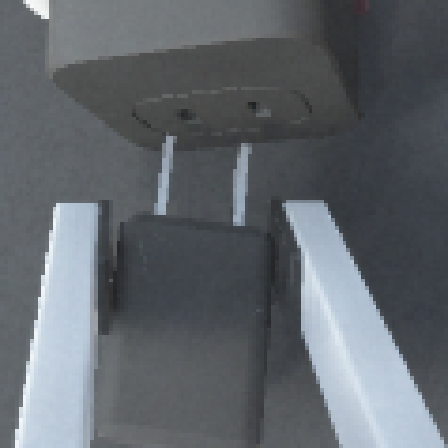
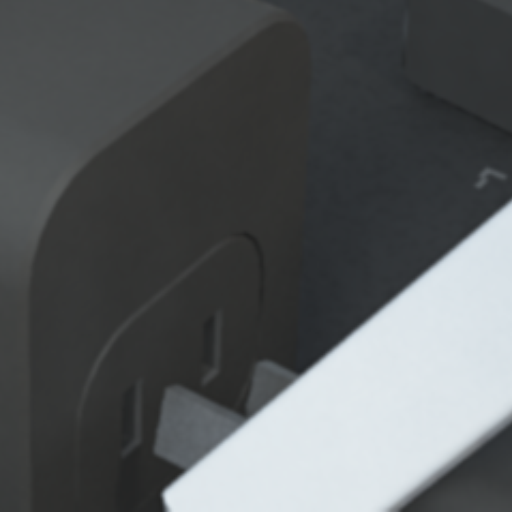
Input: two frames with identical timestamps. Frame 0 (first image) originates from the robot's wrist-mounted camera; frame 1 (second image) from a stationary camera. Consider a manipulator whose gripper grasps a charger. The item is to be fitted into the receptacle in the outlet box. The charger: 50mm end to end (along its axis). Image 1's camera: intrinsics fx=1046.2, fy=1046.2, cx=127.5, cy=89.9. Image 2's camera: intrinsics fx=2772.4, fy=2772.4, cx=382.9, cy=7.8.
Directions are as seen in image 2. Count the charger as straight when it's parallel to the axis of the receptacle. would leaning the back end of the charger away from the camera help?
yes
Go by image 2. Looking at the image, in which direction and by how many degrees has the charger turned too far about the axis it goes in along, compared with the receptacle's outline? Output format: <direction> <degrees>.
clockwise 19.3
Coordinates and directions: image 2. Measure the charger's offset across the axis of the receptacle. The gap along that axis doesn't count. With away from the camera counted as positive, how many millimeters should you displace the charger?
3.0 mm
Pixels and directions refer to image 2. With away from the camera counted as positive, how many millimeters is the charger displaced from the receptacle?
-3.0 mm
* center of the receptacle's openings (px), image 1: (222,112)
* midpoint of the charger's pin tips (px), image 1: (206,143)
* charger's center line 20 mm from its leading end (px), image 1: (194,258)
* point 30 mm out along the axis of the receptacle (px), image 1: (229,287)
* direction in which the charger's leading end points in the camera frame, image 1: [0.13, -0.92, 0.36]
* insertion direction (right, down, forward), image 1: [-0.01, -0.95, 0.32]
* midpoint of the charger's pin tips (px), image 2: (208,404)
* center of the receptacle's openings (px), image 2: (172,382)
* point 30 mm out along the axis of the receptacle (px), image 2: (448,510)
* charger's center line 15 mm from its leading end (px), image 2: (335,467)
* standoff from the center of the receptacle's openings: 5.8 mm
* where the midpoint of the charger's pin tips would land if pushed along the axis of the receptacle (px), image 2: (157,380)
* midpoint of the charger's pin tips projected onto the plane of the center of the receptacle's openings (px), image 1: (205,111)
